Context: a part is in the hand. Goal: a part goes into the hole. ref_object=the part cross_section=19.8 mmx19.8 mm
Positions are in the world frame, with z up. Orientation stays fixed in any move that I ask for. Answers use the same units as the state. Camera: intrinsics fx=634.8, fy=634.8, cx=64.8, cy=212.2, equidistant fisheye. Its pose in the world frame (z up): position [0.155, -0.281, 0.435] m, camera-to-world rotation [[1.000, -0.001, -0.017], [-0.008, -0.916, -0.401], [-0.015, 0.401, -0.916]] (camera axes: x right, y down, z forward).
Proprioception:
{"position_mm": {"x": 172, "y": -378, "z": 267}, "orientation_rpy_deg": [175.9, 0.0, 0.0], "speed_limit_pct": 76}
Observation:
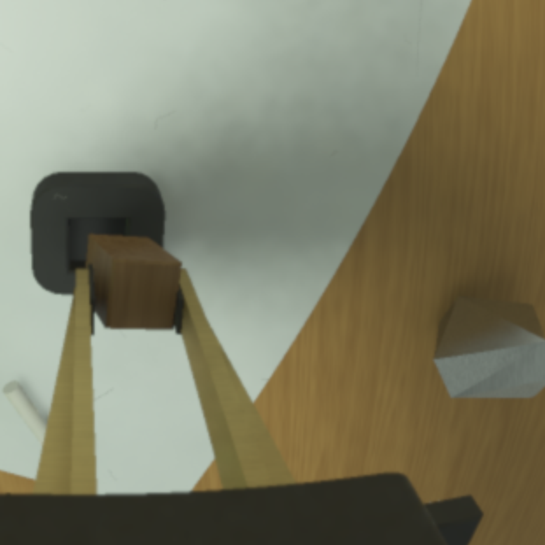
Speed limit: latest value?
76%
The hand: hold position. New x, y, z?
{"x": 172, "y": -378, "z": 267}
